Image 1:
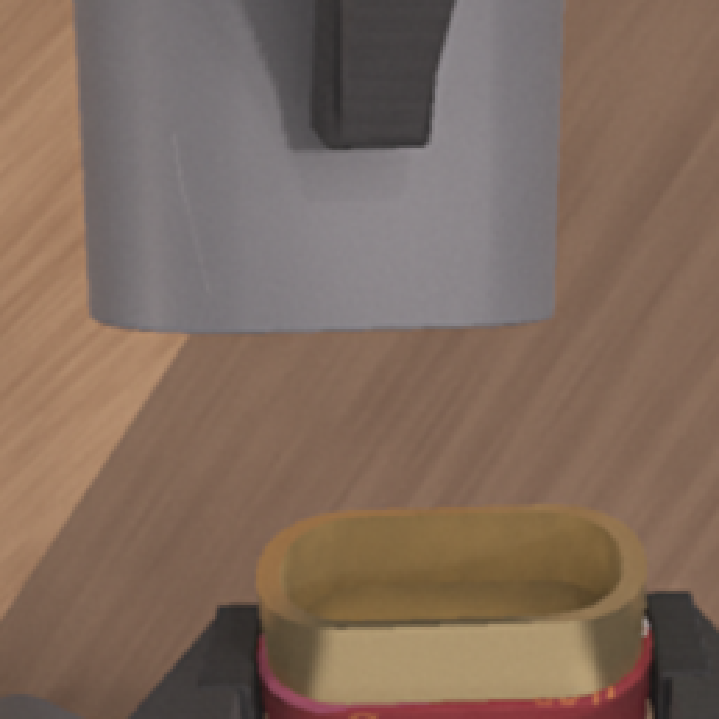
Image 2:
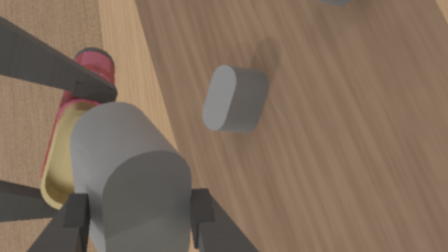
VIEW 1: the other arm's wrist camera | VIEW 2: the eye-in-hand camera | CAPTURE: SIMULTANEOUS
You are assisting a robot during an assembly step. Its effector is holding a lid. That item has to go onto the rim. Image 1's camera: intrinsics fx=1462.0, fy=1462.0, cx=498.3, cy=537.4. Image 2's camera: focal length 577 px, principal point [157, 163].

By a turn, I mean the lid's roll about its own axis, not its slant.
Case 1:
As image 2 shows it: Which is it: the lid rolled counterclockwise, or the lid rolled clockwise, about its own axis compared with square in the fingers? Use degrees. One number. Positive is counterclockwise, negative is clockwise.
-0.5
